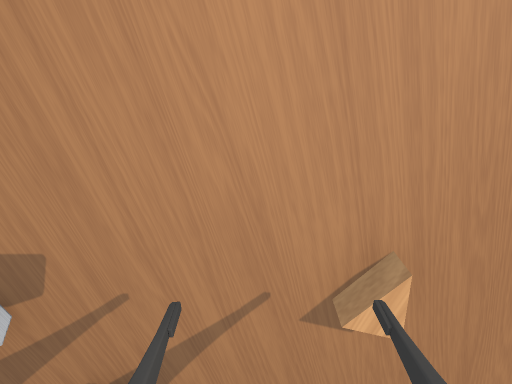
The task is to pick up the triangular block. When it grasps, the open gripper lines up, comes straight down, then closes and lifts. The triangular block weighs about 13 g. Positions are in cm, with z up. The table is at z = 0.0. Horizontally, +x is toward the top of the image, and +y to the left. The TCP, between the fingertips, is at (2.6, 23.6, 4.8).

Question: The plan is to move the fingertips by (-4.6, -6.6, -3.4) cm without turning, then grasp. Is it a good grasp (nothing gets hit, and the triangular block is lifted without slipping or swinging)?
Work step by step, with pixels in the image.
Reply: Open fingertips: (305, 316) and (442, 315)
Their height above the table: 1.4 cm
Way in: clear.
The fingers overlap it by 0.9 cm from their tips.
Width at the pads: 3.8 cm
Once gripped, the pads press on it head-on.
Weight: about 13 g
Center of mass: (376, 301), 1.2 cm horizontally from the middle of where it's gripped
The pads can hold that.
Answer: Yes.
